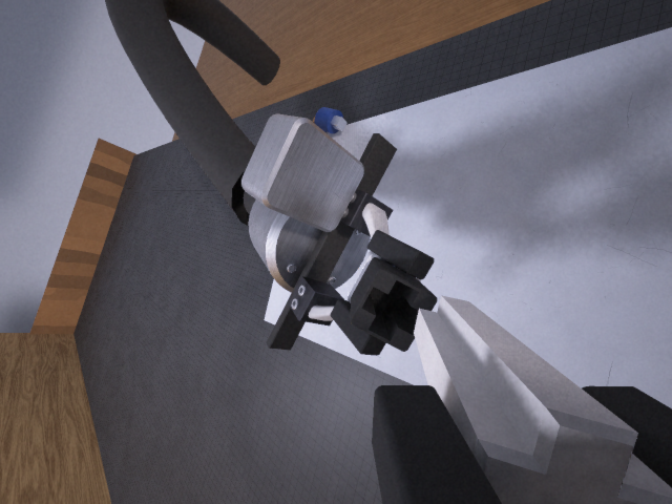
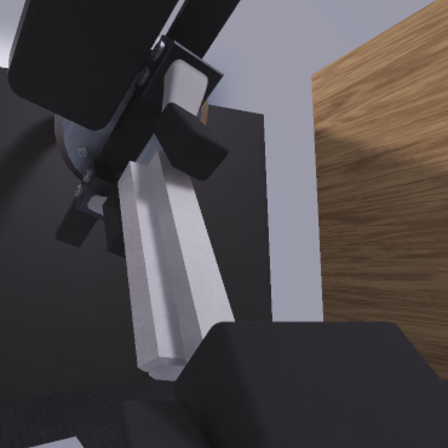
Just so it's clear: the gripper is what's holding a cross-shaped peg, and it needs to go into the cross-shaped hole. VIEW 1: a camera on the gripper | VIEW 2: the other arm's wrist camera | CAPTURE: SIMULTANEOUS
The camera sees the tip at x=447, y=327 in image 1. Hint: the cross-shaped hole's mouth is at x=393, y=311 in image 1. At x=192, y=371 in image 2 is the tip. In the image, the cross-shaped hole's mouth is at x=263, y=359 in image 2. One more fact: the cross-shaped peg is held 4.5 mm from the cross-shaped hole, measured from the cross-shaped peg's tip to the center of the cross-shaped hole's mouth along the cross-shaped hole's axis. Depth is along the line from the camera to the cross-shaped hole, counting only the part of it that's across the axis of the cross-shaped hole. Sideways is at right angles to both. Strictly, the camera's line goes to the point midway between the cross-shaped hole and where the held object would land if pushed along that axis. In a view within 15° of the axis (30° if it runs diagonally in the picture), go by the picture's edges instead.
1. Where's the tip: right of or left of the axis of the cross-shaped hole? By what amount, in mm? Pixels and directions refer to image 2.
11.4 mm left
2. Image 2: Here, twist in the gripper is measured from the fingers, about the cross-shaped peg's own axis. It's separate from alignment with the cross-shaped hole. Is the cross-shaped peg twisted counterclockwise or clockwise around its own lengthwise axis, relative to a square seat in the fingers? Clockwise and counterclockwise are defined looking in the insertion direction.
clockwise
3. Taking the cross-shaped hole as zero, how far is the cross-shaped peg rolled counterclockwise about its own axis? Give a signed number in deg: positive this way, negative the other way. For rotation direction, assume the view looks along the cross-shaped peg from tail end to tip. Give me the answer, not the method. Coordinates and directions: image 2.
+17
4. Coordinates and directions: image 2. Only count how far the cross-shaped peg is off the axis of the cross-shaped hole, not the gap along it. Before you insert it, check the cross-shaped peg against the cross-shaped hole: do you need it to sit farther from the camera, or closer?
Closer
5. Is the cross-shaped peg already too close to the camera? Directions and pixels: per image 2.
No
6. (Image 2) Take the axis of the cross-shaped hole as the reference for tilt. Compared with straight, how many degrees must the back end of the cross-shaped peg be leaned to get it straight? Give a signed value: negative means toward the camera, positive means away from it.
+8°
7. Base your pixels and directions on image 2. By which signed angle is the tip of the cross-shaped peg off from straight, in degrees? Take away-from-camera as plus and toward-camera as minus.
+8°
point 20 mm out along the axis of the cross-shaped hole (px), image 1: x=405, y=337
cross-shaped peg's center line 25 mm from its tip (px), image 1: x=472, y=365
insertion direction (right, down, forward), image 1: [0.06, -0.12, 0.99]
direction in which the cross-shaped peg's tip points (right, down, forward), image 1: [0.20, -0.05, 0.98]
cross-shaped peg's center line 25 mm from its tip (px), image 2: x=170, y=265
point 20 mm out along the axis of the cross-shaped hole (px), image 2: x=219, y=259
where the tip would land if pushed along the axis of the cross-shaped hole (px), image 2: x=199, y=395
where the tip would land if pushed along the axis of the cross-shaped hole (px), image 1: x=442, y=321
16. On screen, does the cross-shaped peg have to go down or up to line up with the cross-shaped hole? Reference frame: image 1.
Up
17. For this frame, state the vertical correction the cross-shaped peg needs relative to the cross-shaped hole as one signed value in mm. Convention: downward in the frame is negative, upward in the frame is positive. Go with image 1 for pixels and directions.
+3.3 mm
